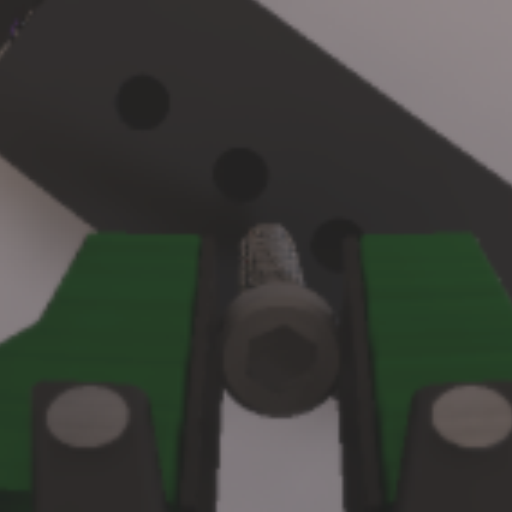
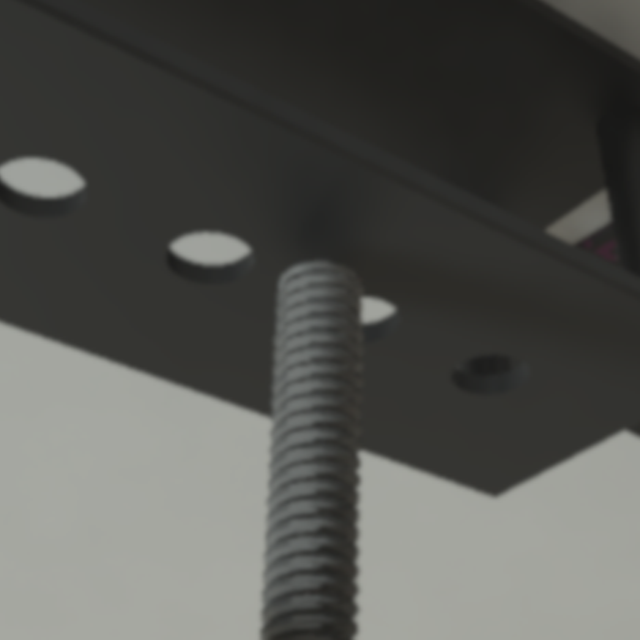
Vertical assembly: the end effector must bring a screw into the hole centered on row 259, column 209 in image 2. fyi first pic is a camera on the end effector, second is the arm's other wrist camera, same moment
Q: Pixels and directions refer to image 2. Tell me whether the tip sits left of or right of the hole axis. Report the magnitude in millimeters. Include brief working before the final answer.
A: Tip at (320, 284), hole at (209, 259)
Gap along the axis ≈ 2.1 mm
Pushed straight in, it lands at (320, 260)
Its miss has a component of 110.6 px right
Scale that way ≈ 14.15 px/mm
Offset = 110.6 / 14.15 = 7.8 mm
Answer: right, 7.8 mm
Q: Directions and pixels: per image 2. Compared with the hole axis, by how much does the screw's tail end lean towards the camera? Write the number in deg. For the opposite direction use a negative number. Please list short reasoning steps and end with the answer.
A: If it were straight, the screw would be seen about 55° from end-on
It's seen about 54° from end-on
Its tail end leans 55 - 54 = 1° closer to the camera, so its tip points farther from the camera
Answer: 1
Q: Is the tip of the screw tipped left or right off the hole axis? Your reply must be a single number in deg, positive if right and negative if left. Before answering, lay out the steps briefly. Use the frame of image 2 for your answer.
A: Tip at (320, 284)
20 mm back along its center line: (312, 549)
If it were straight, that would be at (323, 552)
The difference has a component of 11.5 px left
At about 16.34 px/mm, that's 11.5 / 16.34 = 0.7 mm
Its tail end leans asin(0.7 / 20) = 2° that way, so its tip points right
Answer: 2
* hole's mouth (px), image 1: (338, 245)
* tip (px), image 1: (267, 248)
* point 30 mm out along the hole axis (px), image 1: (359, 307)
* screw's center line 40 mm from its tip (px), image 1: (280, 355)
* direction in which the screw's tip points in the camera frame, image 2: [0.03, -0.80, 0.60]
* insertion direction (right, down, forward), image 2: [0.00, -0.81, 0.58]
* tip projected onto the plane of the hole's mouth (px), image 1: (267, 245)
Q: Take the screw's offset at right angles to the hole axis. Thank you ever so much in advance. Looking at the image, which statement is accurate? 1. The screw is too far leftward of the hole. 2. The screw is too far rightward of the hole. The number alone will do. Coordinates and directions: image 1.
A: 1
